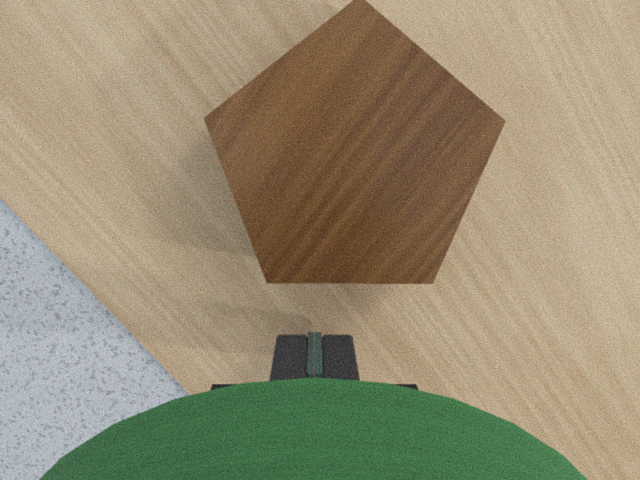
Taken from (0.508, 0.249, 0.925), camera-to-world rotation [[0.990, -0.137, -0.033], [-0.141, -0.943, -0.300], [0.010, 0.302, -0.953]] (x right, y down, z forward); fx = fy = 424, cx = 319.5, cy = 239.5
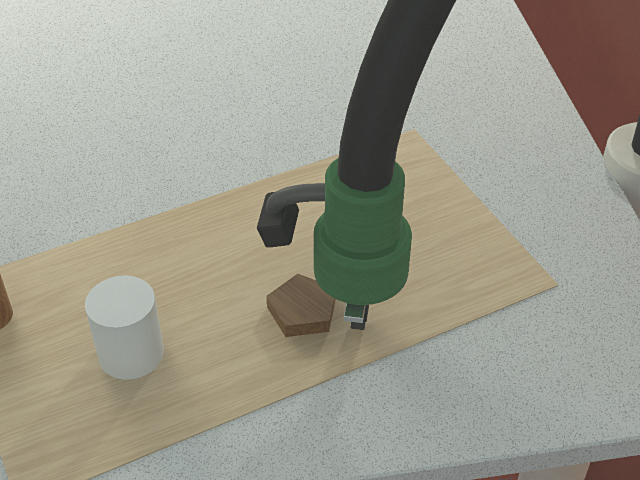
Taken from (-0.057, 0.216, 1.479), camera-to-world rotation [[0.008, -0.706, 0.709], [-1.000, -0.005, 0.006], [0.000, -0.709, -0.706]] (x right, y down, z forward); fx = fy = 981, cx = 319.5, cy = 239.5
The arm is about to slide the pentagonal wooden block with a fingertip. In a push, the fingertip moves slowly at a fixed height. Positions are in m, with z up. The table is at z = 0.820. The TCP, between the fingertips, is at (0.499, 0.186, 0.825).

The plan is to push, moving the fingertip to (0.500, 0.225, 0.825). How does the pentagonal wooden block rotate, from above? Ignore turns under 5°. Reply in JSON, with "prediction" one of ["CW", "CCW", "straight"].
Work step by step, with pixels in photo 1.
The push goes from (314, 351) to (297, 213).
In photo 1, it goes mostly up.
The center of mass is at (350, 164).
The push's line passes left of the center of mass.
Pushing up, left of the center of mass, turns it clockwise.
Answer: {"prediction": "CW"}
